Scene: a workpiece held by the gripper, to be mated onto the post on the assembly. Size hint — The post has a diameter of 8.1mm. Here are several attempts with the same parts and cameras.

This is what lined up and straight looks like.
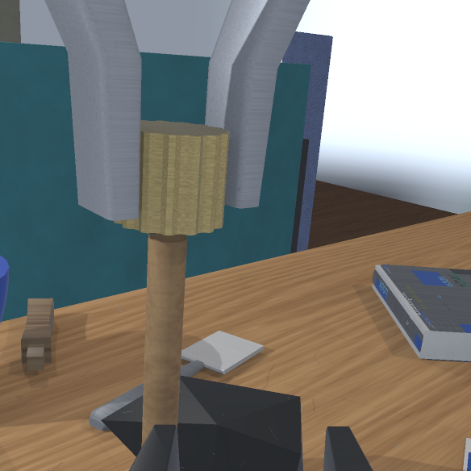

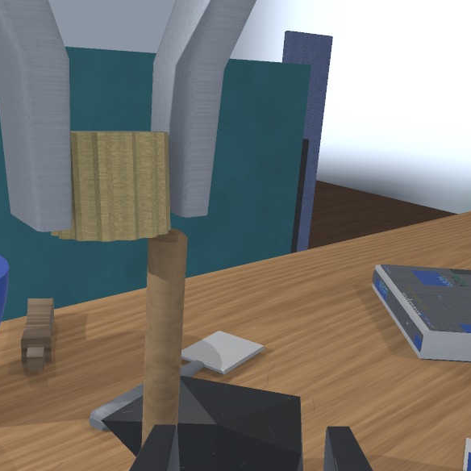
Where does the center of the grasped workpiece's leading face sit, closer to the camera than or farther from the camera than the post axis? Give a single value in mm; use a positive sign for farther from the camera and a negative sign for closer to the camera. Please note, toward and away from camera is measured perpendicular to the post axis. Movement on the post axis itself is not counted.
-7.1
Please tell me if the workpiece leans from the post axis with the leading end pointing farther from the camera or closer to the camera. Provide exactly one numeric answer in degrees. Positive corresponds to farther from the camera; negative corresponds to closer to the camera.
-6
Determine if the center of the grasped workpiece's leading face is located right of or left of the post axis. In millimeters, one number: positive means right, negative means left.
-11.2
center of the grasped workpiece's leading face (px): (111, 231)
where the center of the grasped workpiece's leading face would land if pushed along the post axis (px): (111, 239)
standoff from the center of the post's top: 1.6 mm

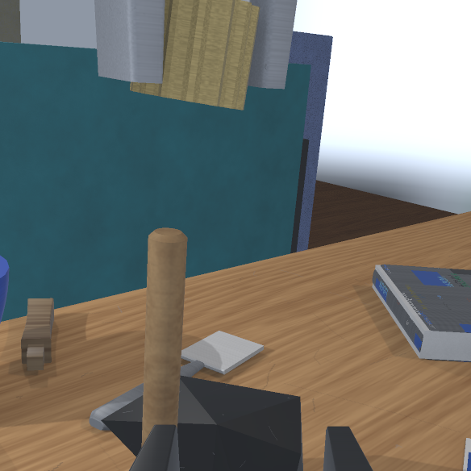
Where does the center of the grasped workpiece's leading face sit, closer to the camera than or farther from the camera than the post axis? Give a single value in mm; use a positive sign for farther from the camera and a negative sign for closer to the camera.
2.3
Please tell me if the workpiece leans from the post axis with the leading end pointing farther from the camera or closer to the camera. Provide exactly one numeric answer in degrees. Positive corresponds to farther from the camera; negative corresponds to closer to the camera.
-3
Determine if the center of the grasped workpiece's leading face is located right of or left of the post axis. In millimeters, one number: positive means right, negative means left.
2.7
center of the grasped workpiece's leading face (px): (187, 100)
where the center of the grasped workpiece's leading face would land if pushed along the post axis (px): (181, 229)
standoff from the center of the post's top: 26.4 mm

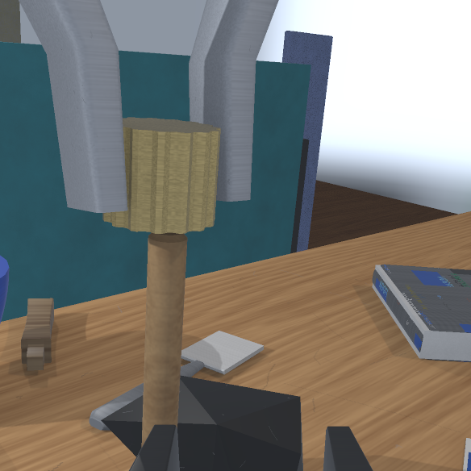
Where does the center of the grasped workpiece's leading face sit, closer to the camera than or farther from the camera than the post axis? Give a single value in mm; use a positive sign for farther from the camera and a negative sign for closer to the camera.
-1.3
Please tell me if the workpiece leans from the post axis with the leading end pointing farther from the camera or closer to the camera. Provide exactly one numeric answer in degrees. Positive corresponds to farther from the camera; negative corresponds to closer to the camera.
0
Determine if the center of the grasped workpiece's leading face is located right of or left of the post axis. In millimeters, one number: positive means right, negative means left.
-1.9
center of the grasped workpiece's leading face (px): (159, 218)
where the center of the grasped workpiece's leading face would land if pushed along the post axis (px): (158, 232)
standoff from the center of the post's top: 3.0 mm

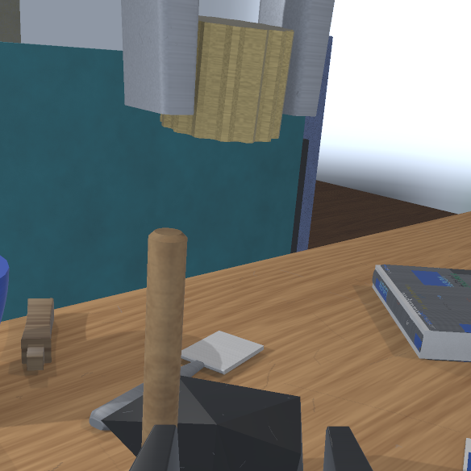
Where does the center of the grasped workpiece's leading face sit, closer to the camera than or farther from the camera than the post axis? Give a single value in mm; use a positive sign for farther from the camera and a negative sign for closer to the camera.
-5.0
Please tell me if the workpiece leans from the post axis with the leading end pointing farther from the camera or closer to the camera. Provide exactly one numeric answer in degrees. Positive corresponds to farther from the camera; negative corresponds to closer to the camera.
5
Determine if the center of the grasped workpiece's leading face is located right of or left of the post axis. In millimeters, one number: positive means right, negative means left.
9.2
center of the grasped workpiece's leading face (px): (220, 128)
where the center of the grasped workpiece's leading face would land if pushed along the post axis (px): (212, 240)
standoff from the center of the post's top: 22.3 mm

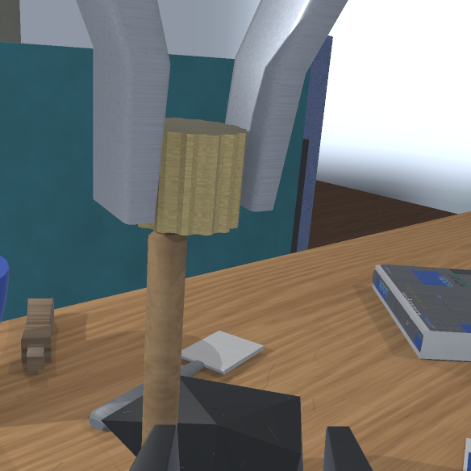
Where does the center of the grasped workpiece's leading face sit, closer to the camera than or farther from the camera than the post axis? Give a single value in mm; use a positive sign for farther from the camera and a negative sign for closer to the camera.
-1.7
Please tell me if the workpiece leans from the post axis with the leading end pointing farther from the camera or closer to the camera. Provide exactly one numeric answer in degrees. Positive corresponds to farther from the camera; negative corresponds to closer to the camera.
1
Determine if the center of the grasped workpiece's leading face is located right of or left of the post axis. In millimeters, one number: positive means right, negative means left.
3.0
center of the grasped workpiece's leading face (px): (183, 219)
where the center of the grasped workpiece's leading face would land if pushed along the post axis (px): (182, 234)
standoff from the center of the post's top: 3.2 mm

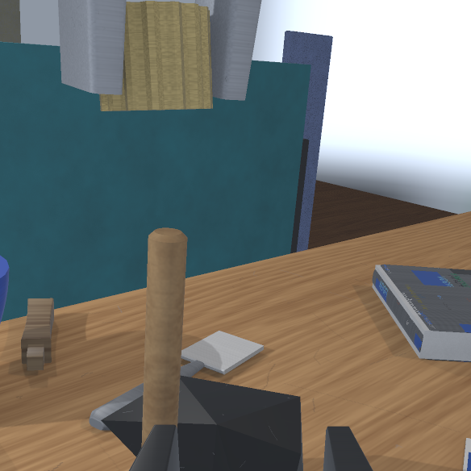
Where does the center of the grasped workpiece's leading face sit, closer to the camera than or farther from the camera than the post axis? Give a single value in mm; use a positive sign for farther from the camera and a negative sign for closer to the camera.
6.0
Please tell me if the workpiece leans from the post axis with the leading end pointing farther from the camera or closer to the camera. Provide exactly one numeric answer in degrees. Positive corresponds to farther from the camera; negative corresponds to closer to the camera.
-5
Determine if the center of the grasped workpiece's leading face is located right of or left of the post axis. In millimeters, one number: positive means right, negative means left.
-3.2
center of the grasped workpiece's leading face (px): (157, 109)
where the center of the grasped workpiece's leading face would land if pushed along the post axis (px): (153, 223)
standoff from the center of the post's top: 23.8 mm
